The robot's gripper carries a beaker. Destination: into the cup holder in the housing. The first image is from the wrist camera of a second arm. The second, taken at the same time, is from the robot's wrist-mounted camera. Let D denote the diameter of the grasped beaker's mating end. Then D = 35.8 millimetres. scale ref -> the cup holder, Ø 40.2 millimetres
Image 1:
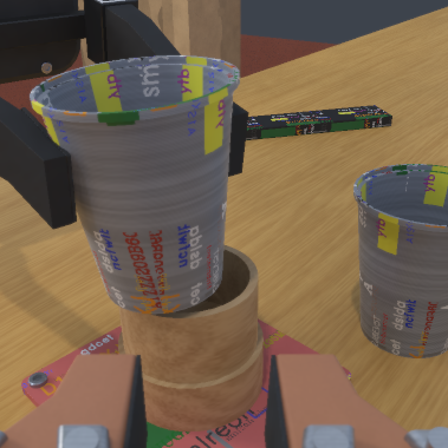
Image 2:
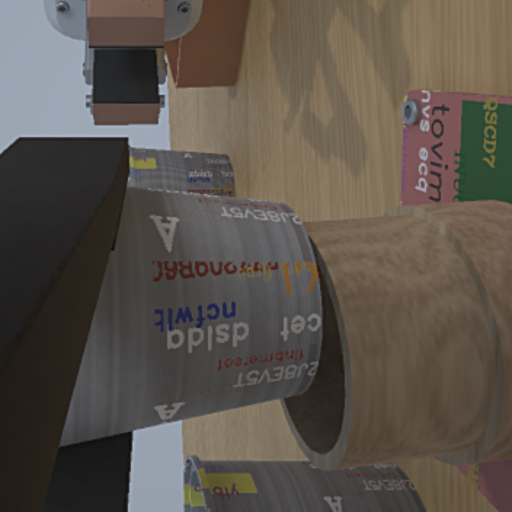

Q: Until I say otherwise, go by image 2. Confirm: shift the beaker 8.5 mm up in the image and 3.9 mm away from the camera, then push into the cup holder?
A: No. That move goes the wrong way. Swing the beaker's back end 2 degrees away from the camera, pivoting on its tip. Shift the beaker 8.5 mm down in the image and 3.9 mm away from the camera. Then push it straight in.
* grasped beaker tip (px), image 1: x=164, y=278
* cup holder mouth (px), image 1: x=187, y=275
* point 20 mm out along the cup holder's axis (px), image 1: x=183, y=219
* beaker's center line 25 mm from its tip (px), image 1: x=153, y=205
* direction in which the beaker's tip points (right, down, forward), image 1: [0.08, 0.85, 0.51]
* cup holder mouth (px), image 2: x=299, y=339
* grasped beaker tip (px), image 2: x=282, y=295
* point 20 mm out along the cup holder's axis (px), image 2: x=199, y=349
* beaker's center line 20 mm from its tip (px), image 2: x=181, y=299
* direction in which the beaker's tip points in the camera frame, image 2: [0.98, 0.00, 0.18]
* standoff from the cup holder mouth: 3.4 mm
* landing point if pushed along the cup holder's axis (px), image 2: x=299, y=293
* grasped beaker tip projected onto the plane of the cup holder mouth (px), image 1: x=164, y=287
